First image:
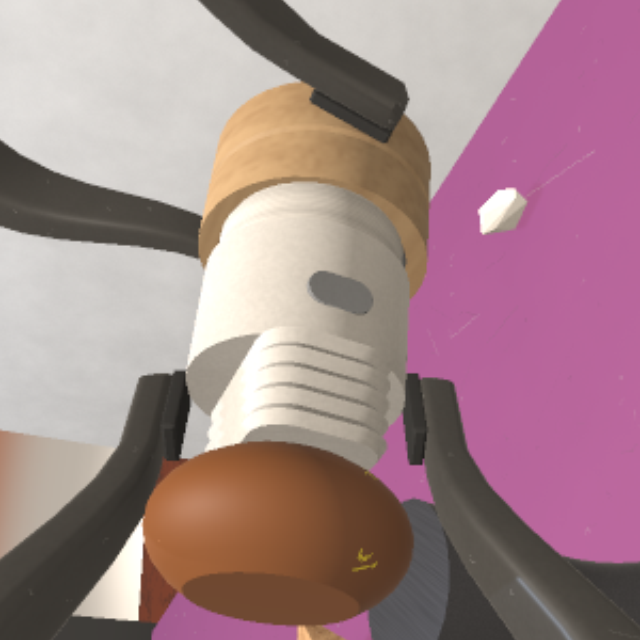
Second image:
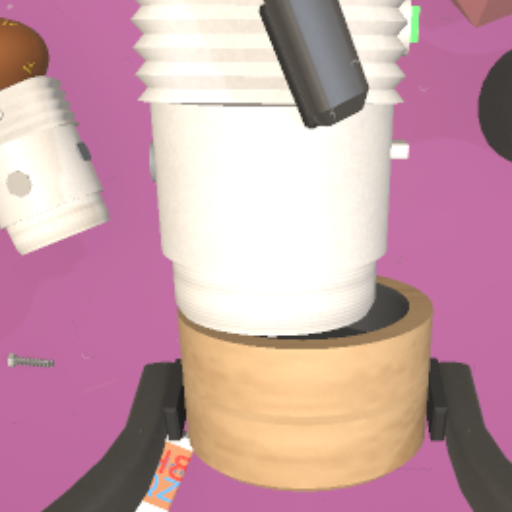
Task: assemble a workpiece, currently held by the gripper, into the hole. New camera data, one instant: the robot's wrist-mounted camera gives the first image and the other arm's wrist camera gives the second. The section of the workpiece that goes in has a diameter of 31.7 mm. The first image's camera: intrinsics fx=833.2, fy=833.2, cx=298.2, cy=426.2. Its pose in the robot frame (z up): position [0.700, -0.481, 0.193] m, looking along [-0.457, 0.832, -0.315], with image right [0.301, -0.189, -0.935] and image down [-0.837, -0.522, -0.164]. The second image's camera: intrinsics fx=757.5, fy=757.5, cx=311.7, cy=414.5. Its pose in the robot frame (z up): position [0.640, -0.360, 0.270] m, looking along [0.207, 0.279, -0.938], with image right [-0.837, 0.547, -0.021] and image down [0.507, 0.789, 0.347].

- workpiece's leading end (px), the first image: [311, 245]
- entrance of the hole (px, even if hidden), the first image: [311, 262]
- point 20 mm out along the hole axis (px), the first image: [300, 354]
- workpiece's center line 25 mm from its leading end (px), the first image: [297, 366]
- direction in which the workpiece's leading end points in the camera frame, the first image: [0.10, -0.88, 0.47]
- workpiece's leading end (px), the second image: [275, 304]
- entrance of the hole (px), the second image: [305, 303]
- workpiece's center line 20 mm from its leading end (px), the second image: [274, 174]
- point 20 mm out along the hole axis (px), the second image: [303, 175]
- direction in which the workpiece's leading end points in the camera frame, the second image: [-0.01, 0.90, 0.43]
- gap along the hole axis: 0.4 mm
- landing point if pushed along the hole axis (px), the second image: [276, 306]
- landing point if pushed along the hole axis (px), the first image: [312, 243]
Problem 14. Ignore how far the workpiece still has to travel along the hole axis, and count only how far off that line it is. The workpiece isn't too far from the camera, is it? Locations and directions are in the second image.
No, it isn't.
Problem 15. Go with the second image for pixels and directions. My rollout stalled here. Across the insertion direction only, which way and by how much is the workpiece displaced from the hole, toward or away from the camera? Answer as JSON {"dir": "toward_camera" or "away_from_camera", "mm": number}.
{"dir": "toward_camera", "mm": 1.5}
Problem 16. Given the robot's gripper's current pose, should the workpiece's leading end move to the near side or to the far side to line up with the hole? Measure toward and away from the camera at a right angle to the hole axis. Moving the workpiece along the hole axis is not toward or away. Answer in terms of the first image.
far side
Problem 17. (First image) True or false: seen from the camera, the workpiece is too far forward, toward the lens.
True
